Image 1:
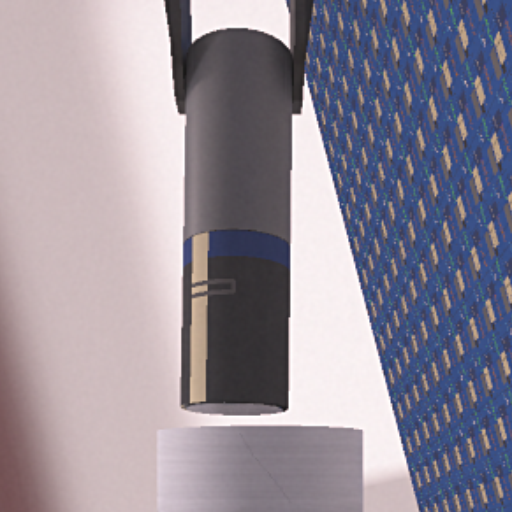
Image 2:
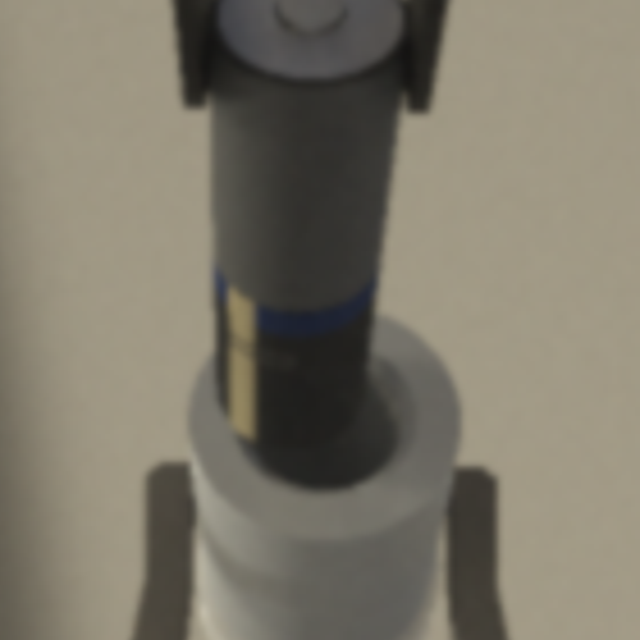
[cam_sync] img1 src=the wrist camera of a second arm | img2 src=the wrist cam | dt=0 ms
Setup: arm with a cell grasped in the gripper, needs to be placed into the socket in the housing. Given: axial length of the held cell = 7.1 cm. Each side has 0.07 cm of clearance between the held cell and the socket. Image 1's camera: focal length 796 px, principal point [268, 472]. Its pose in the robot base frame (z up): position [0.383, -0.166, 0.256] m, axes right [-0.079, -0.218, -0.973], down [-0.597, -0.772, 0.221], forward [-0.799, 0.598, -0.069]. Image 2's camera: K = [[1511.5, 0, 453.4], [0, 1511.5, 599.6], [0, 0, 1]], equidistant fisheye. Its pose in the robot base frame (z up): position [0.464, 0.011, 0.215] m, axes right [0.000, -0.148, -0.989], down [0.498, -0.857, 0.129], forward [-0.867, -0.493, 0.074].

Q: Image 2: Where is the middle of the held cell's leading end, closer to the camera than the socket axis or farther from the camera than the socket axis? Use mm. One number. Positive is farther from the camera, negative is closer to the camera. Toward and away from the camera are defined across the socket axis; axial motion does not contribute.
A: 2.0

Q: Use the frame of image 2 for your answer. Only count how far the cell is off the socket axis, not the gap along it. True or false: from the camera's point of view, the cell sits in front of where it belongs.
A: False

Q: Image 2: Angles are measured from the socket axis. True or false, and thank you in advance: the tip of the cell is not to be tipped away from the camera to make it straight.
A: False

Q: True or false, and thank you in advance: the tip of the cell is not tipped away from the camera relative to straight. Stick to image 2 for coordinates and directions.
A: True
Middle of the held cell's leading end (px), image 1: [234, 410]
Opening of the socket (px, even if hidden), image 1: [260, 431]
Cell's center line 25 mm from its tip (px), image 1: [236, 282]
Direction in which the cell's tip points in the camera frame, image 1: [-0.01, 1.00, -0.04]
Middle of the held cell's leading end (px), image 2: [290, 386]
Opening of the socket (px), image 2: [325, 415]
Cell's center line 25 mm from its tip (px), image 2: [296, 277]
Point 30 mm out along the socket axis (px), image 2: [331, 295]
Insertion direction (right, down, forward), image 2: [-0.10, 0.40, 0.91]
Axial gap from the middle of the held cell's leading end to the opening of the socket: 4.3 mm
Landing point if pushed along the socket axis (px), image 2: [290, 402]
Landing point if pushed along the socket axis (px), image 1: [234, 432]

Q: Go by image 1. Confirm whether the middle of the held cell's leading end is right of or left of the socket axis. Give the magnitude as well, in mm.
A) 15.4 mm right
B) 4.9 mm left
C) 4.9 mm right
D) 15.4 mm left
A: B

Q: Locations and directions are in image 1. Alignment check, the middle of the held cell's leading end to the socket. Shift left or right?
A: Right
